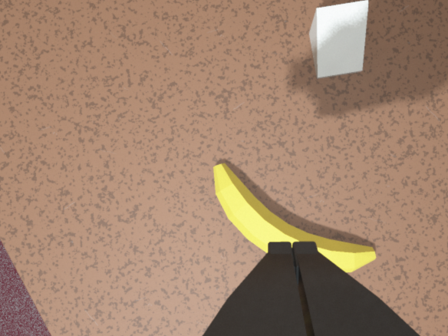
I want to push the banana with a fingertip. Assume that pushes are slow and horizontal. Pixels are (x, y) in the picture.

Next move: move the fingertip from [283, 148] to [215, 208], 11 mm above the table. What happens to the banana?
It slides, and turns counterclockwise by about 25° (seen from above).
